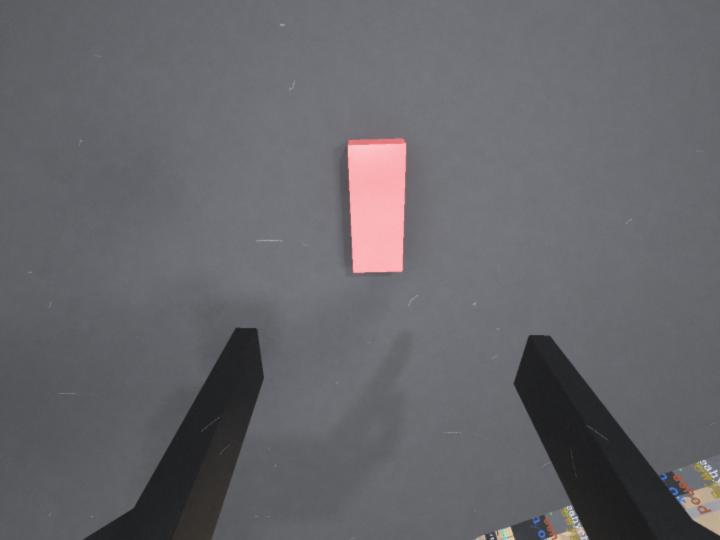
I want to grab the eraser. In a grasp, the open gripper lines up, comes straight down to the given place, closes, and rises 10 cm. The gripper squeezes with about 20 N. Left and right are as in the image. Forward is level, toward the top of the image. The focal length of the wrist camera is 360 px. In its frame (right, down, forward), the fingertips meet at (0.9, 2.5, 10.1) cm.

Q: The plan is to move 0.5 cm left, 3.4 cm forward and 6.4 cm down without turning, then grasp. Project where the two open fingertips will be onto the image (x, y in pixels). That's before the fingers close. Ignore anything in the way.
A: (277, 174) and (464, 179)

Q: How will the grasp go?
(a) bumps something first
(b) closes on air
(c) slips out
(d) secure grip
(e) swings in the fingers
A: d
